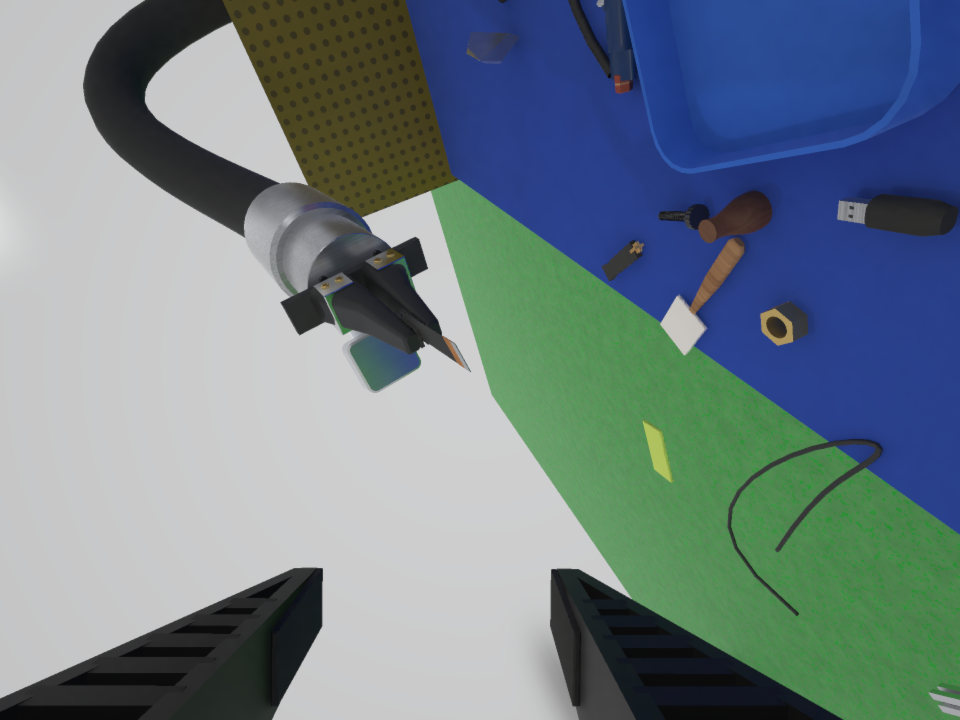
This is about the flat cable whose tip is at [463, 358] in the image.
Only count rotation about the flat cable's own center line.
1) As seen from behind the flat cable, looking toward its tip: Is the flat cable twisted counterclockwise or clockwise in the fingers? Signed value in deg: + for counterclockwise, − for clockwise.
-8

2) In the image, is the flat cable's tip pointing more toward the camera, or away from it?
Toward
